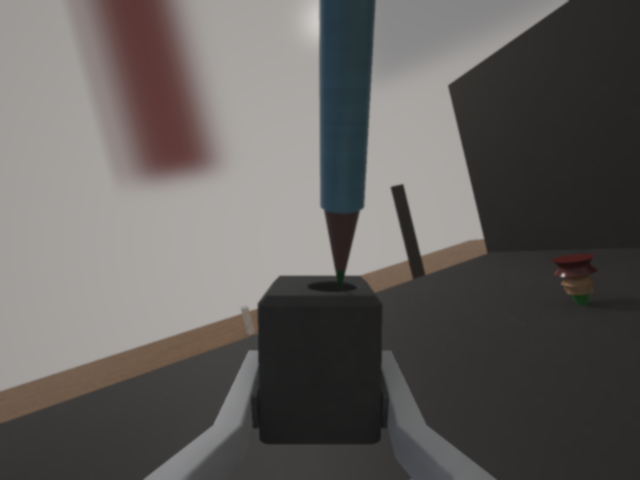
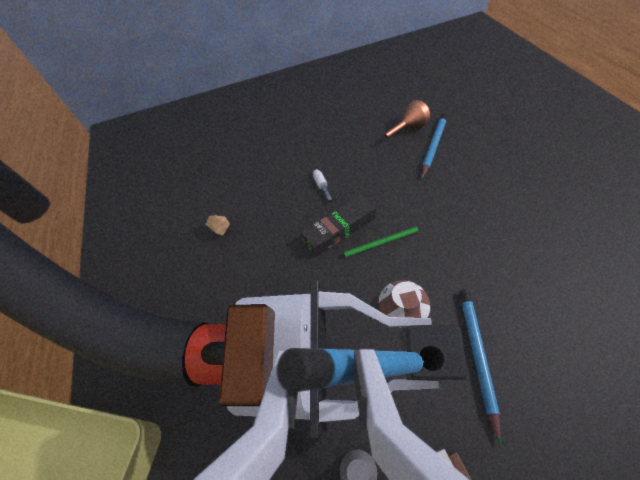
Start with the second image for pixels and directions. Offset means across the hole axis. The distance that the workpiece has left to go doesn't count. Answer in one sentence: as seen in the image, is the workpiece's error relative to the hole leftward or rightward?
Its error is leftward.

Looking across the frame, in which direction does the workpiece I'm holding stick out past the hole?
To the left.

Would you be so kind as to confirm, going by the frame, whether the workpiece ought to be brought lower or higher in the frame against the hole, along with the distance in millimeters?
Higher, 1.8 mm

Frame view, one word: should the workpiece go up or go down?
up

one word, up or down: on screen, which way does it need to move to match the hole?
up

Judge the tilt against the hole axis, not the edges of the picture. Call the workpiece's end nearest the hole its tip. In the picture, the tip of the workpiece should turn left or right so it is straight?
left

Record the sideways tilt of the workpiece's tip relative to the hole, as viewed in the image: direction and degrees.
Right, 22°
